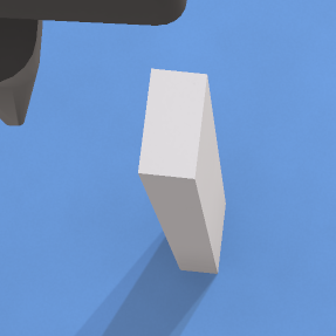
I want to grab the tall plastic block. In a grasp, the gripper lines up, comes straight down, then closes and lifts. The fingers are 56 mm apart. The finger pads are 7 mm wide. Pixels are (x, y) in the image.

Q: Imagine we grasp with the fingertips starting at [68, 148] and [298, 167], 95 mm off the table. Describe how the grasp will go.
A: It's held firmly, and lifts cleanly.
